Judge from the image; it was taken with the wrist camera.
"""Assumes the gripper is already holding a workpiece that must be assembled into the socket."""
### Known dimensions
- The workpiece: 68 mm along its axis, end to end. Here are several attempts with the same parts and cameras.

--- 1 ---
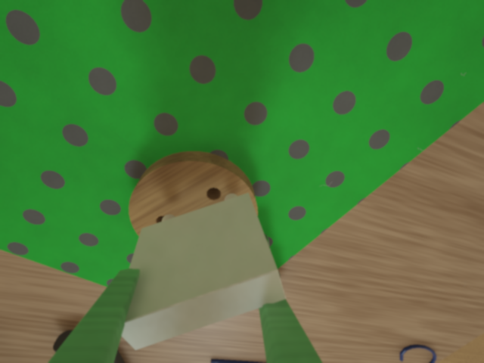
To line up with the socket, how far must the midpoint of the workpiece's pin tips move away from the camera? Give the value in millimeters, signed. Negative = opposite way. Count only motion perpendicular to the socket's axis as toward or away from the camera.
5
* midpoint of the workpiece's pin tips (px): (200, 209)
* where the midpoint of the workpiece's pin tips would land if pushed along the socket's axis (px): (201, 203)
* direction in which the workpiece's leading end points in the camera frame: [-0.17, -0.46, 0.87]
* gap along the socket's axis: 6 mm

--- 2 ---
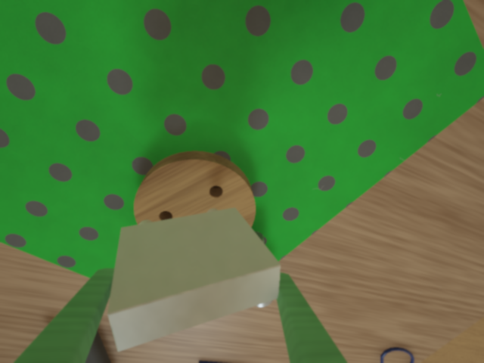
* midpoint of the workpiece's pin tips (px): (180, 219)
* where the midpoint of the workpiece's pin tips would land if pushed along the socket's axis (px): (183, 203)
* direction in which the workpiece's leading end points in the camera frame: [-0.36, -0.33, 0.87]
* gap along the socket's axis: 18 mm

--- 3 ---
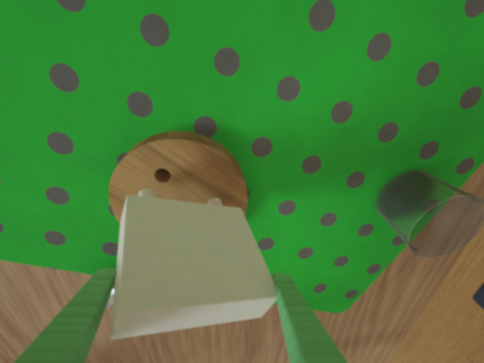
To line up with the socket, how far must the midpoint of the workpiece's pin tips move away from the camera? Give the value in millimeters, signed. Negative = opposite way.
0
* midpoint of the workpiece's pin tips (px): (182, 198)
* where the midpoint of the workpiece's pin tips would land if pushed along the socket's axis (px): (184, 192)
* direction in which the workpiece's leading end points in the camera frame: [-0.31, -0.61, 0.73]
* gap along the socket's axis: 6 mm

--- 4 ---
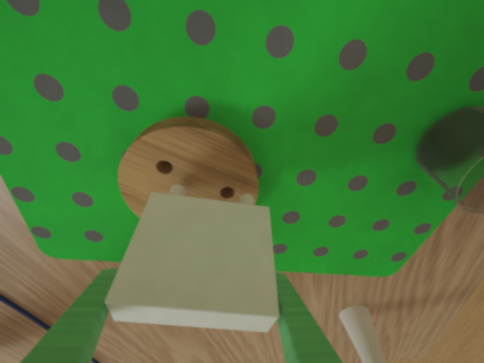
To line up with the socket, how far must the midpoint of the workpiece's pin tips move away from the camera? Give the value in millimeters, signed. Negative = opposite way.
-4
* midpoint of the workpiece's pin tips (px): (213, 194)
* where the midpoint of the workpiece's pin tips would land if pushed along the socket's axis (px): (213, 188)
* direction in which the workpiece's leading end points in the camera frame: [0.02, -0.66, 0.75]
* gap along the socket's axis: 5 mm

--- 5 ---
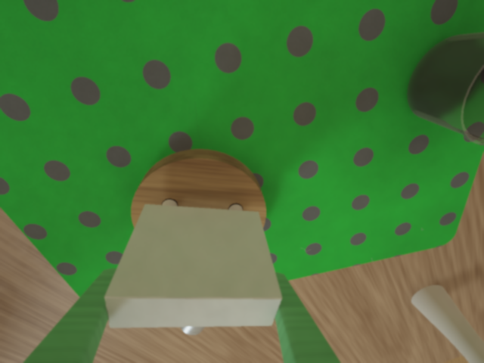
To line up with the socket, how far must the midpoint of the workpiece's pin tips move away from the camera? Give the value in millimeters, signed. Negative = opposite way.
0
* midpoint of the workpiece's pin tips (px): (203, 207)
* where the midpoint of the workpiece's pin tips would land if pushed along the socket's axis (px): (203, 207)
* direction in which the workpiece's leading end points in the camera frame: [-0.10, -0.49, 0.87]
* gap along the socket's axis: 0 mm

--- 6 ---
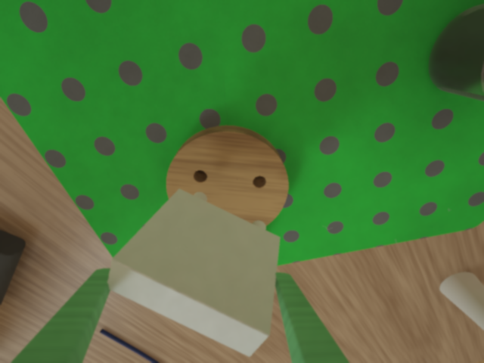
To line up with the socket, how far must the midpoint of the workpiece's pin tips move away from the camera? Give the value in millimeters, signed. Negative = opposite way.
-12
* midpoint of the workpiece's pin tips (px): (229, 211)
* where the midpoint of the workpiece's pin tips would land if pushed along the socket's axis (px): (230, 194)
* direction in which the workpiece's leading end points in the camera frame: [0.21, -0.43, 0.88]
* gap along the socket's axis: 21 mm

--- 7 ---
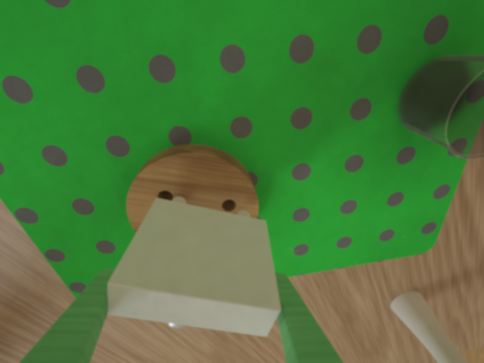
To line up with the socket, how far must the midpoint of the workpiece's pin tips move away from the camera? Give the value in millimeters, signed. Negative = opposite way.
-1
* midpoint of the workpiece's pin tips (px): (211, 208)
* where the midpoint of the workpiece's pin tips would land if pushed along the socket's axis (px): (211, 203)
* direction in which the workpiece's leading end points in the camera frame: [-0.02, -0.47, 0.88]
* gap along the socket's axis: 6 mm
